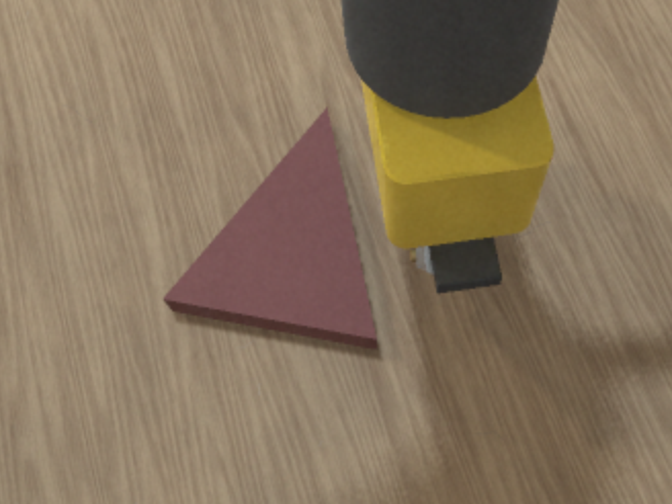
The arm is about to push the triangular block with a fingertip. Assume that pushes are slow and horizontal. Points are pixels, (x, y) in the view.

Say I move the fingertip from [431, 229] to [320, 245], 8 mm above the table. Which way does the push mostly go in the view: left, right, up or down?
left

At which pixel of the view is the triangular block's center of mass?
[292, 250]

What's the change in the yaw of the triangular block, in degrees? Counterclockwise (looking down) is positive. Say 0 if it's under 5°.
0
